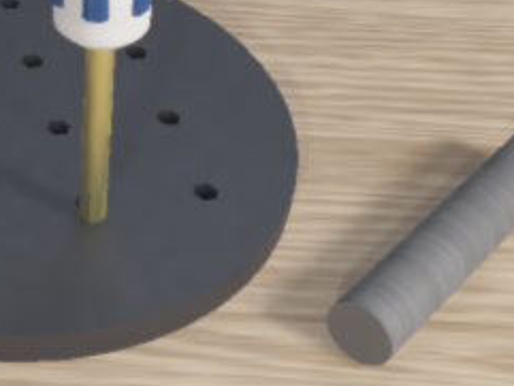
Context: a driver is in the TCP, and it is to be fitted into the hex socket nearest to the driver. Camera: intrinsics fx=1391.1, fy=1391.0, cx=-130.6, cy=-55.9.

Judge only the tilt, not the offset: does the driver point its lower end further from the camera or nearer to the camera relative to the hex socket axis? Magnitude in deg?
1° further

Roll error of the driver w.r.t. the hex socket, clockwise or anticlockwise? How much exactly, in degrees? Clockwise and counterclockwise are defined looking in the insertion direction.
Unclear from this view: somewhere between 23° clockwise and 6° anticlockwise. I'd look again from closer, or from another side.

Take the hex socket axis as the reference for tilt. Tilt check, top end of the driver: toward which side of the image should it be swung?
Right

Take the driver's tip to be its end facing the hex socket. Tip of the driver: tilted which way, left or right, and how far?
3° to the right

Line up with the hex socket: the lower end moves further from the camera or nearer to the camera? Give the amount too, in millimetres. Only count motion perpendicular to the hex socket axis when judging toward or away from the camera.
4.6 mm further

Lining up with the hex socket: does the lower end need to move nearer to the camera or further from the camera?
further

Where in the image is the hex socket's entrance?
[87, 203]

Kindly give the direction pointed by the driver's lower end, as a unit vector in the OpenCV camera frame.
[0.05, 0.85, 0.53]

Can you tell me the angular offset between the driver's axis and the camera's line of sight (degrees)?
47

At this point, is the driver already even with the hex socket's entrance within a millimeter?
yes

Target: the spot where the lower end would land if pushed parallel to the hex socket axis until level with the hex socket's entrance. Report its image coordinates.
[92, 216]
